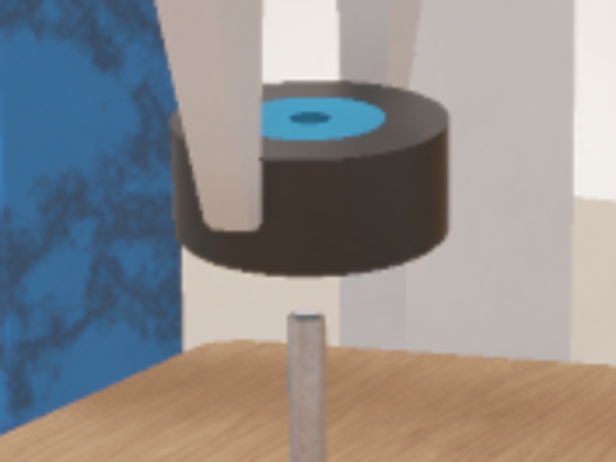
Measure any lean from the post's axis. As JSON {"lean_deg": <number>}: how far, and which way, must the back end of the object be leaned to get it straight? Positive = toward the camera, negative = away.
{"lean_deg": -10}

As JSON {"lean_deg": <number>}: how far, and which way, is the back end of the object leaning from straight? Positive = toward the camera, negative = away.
{"lean_deg": 10}

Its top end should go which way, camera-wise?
Away from the camera.

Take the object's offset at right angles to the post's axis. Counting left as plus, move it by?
1.1 mm

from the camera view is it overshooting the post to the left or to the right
to the right

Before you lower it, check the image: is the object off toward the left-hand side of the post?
No
